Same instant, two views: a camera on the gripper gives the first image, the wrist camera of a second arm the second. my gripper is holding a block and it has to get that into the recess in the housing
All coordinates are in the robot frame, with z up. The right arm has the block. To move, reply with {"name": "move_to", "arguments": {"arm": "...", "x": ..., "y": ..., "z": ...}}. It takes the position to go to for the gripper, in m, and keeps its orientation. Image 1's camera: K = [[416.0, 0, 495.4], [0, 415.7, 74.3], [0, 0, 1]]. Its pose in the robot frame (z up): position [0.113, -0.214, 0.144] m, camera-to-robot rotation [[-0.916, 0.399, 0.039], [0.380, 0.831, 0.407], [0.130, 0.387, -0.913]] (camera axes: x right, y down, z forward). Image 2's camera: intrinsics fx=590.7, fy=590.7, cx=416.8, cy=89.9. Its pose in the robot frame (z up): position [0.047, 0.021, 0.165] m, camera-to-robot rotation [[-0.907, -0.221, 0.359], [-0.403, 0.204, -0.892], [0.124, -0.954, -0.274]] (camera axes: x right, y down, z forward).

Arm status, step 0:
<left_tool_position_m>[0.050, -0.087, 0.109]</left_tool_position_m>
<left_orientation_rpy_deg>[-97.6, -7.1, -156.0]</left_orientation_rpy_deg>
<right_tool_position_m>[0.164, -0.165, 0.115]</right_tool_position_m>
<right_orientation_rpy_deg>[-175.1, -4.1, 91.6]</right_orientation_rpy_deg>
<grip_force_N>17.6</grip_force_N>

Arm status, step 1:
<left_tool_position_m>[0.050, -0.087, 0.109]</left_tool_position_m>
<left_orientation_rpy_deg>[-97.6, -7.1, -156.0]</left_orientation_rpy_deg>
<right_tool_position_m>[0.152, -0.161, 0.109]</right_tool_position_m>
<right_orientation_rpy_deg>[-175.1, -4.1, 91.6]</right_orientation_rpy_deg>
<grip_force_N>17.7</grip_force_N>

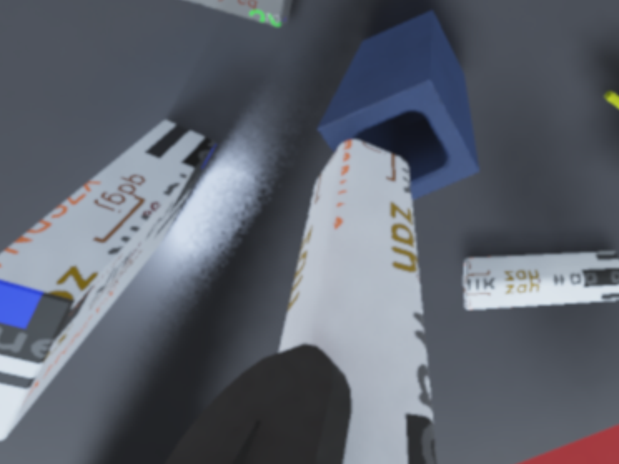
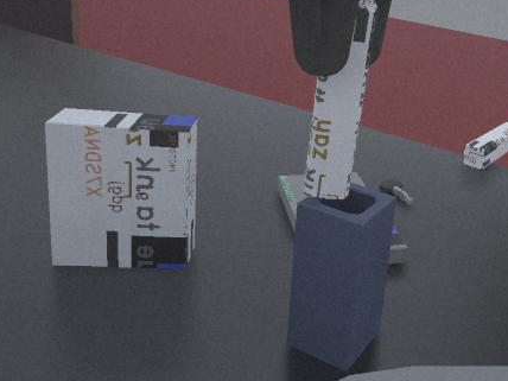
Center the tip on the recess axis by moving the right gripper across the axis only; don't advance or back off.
{"name": "move_to", "arguments": {"arm": "right", "x": 0.142, "y": -0.161, "z": 0.109}}
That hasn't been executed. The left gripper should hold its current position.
{"name": "move_to", "arguments": {"arm": "left", "x": 0.050, "y": -0.087, "z": 0.109}}
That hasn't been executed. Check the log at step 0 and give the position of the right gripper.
[0.164, -0.165, 0.115]
